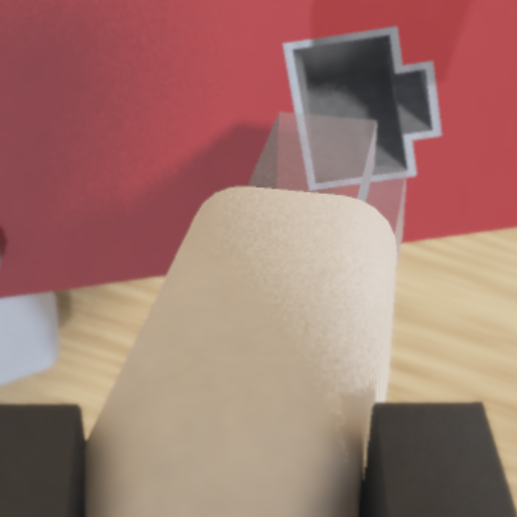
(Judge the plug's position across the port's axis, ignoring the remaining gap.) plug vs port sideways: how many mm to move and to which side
2.6 mm, right
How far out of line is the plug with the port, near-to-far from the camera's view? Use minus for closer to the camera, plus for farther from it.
+1.0 mm
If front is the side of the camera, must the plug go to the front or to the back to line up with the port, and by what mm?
To the front, 1.0 mm.
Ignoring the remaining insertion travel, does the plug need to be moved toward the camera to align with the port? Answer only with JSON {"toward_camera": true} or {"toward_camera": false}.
{"toward_camera": true}
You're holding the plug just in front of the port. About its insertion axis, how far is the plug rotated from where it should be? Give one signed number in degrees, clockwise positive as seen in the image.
+10°
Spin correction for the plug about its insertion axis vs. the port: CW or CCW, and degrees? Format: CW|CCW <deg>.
CCW 10
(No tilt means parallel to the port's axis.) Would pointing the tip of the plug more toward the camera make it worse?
No
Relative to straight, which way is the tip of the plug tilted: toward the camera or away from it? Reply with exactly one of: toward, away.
away
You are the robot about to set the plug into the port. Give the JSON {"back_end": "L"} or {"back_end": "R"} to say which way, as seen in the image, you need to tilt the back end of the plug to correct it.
{"back_end": "R"}
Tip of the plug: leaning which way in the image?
Right
